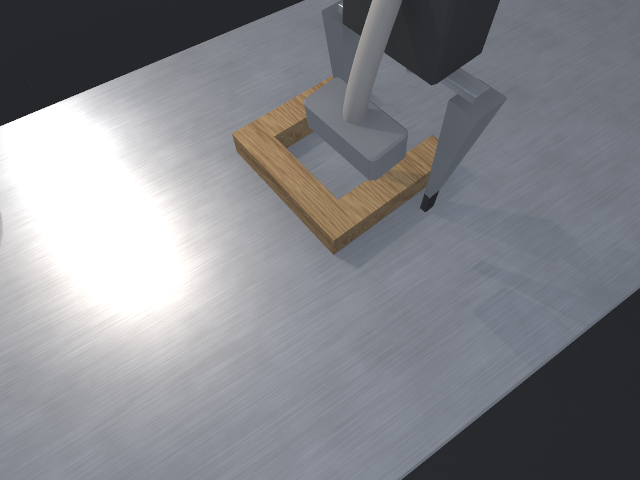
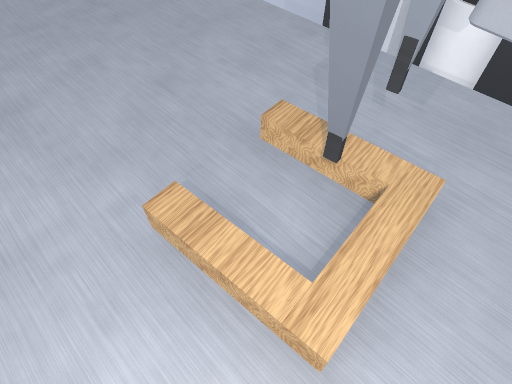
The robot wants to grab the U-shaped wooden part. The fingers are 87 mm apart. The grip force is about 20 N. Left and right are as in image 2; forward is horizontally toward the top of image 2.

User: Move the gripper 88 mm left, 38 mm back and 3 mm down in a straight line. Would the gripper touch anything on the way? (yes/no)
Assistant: no
